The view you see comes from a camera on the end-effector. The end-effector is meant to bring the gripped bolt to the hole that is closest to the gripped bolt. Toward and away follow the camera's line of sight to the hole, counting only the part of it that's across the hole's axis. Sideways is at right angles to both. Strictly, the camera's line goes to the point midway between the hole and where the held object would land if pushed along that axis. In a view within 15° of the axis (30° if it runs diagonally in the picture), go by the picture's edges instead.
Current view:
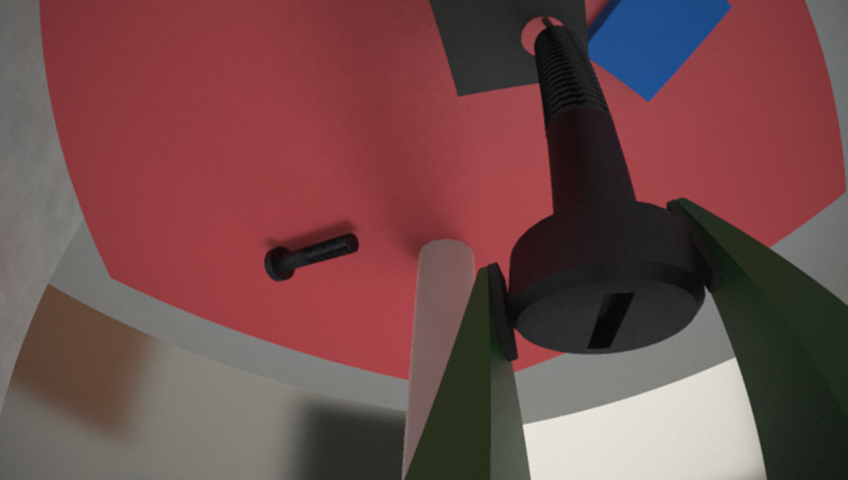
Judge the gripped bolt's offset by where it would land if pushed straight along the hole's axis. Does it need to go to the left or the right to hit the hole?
left
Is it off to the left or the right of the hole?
right
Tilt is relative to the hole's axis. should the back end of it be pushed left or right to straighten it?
right
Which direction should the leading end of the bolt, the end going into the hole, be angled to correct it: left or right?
left
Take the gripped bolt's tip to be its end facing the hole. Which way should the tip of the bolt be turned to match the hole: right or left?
Left
